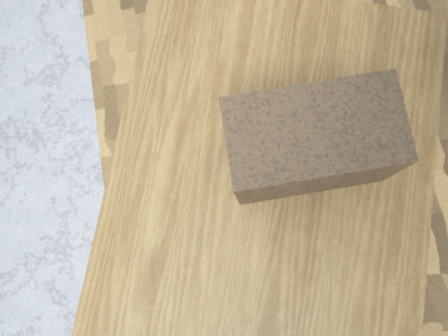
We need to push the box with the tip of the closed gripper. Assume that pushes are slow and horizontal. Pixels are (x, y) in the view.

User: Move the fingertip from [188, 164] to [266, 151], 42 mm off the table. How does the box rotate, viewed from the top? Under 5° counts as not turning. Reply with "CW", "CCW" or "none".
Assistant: none

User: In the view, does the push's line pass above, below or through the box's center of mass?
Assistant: Through it

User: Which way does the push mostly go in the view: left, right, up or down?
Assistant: right
